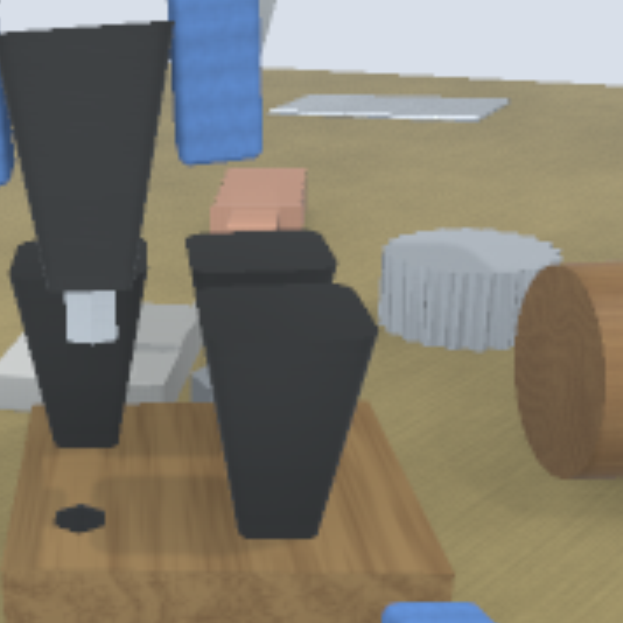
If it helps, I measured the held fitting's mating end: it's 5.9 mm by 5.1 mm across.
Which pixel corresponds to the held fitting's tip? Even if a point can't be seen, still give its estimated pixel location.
[91, 337]
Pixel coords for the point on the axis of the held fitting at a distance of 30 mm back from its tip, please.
[83, 37]
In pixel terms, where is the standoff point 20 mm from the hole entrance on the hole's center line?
[72, 359]
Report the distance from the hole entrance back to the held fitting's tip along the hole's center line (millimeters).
23.7 mm
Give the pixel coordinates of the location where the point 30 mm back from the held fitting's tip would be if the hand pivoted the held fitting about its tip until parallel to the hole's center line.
[80, 39]
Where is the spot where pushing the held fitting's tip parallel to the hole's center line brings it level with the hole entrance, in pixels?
[99, 533]
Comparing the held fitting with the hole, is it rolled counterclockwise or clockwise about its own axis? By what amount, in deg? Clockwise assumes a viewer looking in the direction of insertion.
Hard to tell from this view: somewhere between 4 degrees clockwise and 25 degrees counterclockwise. A closer look or another angle would help.
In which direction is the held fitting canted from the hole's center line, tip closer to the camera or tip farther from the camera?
Closer
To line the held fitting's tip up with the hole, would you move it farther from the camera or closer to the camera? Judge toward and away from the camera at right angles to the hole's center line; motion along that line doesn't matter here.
Farther
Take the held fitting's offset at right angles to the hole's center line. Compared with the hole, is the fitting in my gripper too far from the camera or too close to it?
It's too close to the camera.
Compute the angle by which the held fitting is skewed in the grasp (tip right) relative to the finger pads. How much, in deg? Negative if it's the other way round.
-3
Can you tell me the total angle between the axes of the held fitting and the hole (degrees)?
9 degrees
